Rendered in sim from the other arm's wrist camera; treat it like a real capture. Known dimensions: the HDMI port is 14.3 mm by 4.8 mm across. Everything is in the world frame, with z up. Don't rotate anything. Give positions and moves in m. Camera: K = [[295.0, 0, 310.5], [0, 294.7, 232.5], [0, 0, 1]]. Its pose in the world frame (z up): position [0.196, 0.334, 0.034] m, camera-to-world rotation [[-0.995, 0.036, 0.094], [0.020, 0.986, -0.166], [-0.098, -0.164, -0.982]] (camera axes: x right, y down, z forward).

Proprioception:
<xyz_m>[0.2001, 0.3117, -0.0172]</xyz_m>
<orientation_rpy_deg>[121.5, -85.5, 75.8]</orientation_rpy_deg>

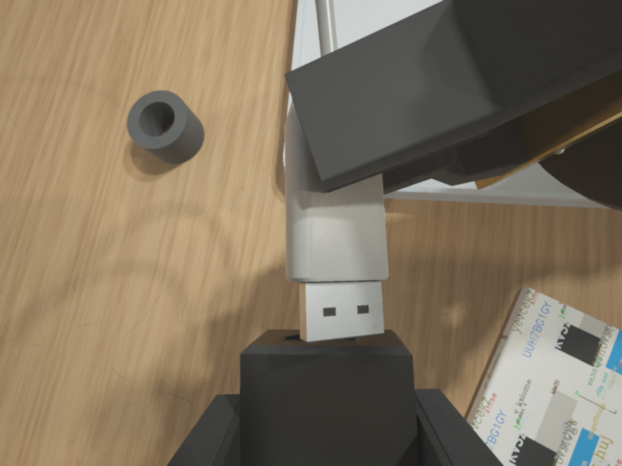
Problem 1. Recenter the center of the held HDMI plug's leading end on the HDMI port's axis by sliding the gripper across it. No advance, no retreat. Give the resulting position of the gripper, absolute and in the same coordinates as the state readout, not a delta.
[0.2044, 0.3111, -0.0292]
